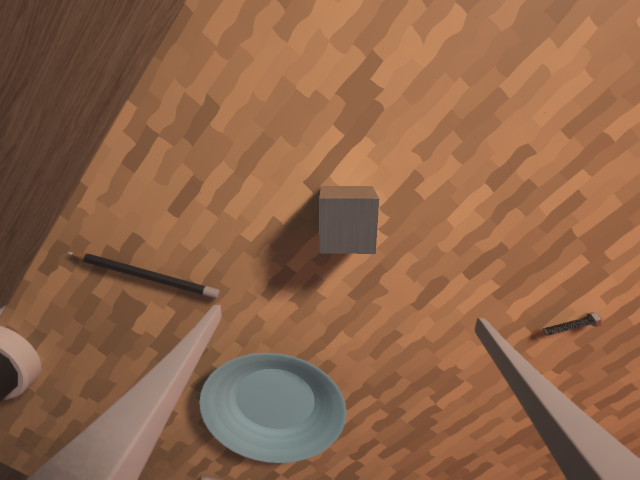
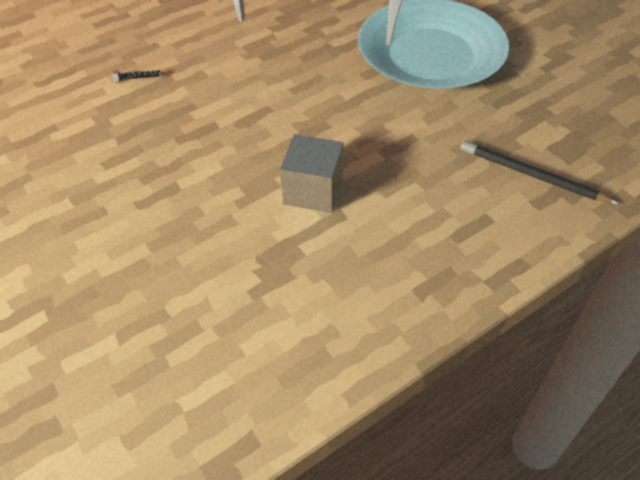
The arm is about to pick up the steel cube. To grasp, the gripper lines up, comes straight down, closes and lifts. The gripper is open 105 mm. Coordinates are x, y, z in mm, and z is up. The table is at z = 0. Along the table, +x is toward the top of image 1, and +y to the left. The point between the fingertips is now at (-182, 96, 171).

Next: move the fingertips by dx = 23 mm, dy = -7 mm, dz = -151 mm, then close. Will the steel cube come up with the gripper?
No

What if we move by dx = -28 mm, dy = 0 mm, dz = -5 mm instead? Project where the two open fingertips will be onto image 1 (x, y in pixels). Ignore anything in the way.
(230, 357) and (461, 370)

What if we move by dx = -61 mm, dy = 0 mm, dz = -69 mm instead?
(262, 330) and (418, 338)

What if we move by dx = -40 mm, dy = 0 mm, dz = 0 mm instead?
(230, 385) and (460, 398)
